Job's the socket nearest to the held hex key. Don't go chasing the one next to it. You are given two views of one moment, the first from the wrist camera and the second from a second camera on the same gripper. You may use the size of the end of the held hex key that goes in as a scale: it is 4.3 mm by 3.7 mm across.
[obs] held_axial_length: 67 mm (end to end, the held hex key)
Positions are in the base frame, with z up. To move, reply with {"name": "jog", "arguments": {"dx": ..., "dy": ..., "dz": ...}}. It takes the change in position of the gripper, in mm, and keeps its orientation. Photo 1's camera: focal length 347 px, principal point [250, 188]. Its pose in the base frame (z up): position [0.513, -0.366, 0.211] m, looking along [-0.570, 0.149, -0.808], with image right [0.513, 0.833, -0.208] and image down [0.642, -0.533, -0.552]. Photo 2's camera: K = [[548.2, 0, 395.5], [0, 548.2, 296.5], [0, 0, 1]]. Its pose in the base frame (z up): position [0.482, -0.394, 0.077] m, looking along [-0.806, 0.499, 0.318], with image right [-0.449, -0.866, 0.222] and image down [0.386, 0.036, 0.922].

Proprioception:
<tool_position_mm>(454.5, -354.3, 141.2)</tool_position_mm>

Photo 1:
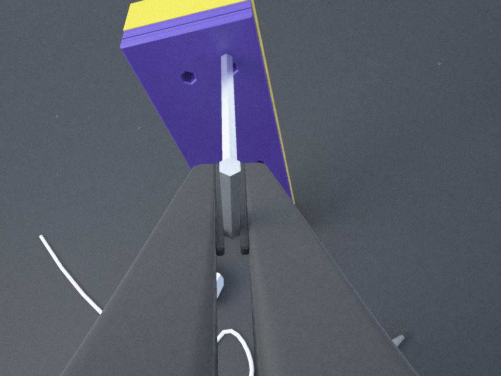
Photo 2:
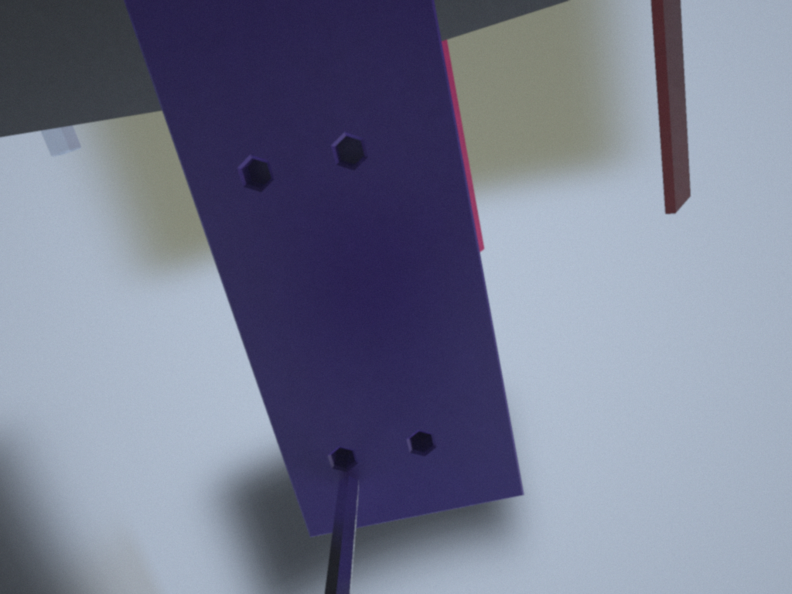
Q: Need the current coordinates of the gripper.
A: (454.5, -354.3, 141.2)

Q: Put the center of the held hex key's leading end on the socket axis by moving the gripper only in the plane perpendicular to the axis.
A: {"name": "jog", "arguments": {"dx": 0.0, "dy": 0.0, "dz": -5.0}}
